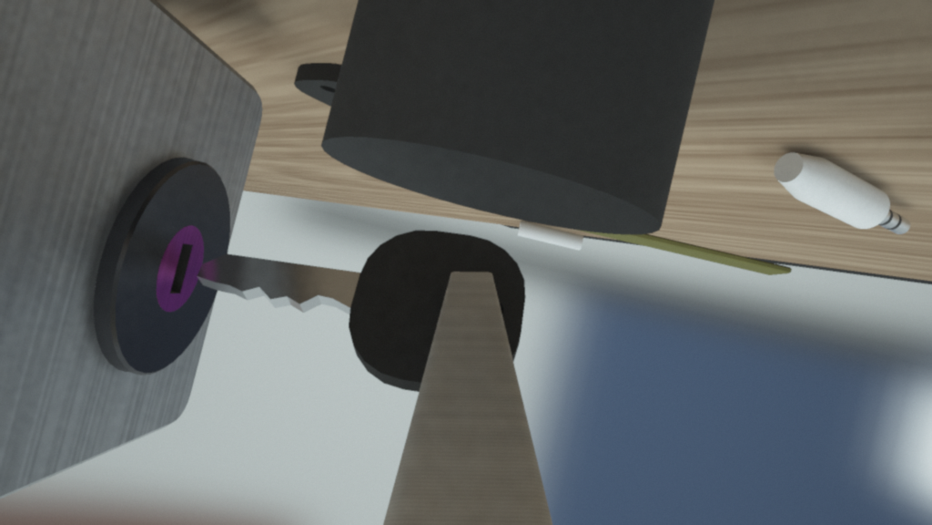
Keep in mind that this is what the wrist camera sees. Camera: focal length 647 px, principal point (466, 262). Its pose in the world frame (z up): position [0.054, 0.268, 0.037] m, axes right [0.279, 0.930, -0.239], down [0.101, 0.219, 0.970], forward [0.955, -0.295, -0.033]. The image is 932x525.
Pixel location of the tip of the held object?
(202, 274)
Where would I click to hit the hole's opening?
(181, 268)
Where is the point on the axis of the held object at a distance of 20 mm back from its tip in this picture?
(333, 293)
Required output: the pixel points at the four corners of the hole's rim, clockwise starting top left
(182, 243), (192, 244), (180, 293), (169, 293)
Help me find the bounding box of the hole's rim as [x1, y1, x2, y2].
[169, 243, 192, 293]
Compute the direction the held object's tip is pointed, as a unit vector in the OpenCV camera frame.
[-0.99, -0.14, 0.07]
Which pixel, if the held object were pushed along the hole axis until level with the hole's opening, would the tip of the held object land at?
(190, 271)
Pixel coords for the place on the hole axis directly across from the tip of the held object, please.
(193, 271)
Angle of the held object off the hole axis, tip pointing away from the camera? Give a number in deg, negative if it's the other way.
2.9
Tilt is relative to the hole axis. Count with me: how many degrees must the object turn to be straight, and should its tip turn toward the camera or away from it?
2.9 degrees, toward the camera.
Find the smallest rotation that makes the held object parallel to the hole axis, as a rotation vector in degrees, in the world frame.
[6, -2, -2]
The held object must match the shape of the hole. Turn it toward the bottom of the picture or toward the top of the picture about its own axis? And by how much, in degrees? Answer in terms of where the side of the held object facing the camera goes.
29.2 degrees down
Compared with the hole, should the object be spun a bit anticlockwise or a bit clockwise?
anticlockwise
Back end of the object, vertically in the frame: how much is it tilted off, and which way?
5.6°, up
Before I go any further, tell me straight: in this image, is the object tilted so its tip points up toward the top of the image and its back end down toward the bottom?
No
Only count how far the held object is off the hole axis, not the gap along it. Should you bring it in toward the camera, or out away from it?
In toward the camera
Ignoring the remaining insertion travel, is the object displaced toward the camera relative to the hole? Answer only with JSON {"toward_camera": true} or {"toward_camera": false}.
{"toward_camera": false}
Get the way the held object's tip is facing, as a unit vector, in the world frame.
[-0.22, -0.97, 0.10]
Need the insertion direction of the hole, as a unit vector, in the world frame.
[-0.26, -0.97, 0.00]
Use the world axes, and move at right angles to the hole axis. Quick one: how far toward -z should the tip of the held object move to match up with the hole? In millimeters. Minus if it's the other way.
0.4
